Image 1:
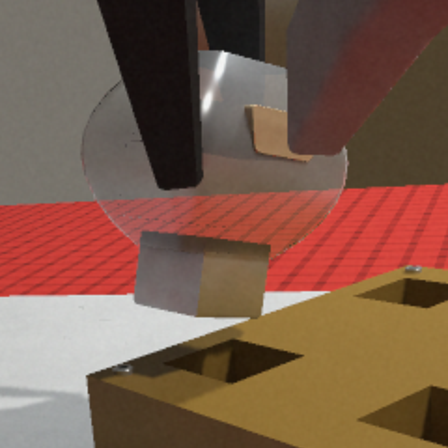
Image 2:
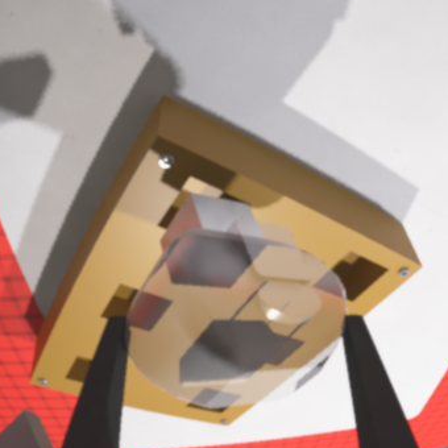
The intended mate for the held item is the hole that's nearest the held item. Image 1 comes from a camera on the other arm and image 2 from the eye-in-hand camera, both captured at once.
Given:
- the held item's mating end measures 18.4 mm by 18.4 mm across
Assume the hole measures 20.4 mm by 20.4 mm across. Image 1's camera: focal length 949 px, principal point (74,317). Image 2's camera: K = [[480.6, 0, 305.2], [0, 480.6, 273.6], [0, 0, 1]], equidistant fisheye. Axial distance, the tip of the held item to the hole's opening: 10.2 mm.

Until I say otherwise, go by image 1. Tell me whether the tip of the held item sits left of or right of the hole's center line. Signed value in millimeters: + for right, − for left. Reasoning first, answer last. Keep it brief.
Tip at (196,311), hole at (232,359)
Gap along the axis ≈ 10.2 mm
Pushed straight in, it lands at (200,359)
Its miss has a component of 31.9 px left
Scale that way ≈ 4.95 px/mm
Offset = 31.9 / 4.95 = 6.4 mm
=> -6.4
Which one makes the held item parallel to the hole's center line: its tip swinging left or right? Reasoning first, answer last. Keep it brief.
Tip at (196,311)
30 mm back along its center line: (215,162)
If it were straight, that would be at (184,163)
The difference has a component of 30.9 px right
At about 5.13 px/mm, that's 30.9 / 5.13 = 6.0 mm
Its rear end leans asin(6.0 / 30) = 12° that way, so its tip points left
=> Right
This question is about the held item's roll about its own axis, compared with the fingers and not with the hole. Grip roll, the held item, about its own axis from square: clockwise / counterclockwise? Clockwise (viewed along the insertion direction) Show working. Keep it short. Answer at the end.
Across its tip, its midline runs from (167,305) to (227,318)
Square in the fingers, that would run from (155,305) to (239,317)
So it's rolled about 32° clockwise
=> Clockwise
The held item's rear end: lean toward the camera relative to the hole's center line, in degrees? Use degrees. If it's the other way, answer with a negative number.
-10
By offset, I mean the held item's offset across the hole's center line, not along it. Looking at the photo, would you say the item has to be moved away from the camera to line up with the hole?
No
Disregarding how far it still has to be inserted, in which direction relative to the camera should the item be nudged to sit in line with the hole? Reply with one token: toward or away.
toward
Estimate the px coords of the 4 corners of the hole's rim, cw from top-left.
(161,363), (232,338), (305,355), (231,384)
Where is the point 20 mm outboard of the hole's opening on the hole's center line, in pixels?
(225,263)
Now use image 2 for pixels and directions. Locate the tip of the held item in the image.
(203,220)
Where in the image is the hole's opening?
(203,215)
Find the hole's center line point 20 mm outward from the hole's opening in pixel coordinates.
(205,264)
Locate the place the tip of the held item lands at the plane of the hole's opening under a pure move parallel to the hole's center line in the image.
(202,197)
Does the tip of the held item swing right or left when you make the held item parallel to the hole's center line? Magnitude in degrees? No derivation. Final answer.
Right, 13°
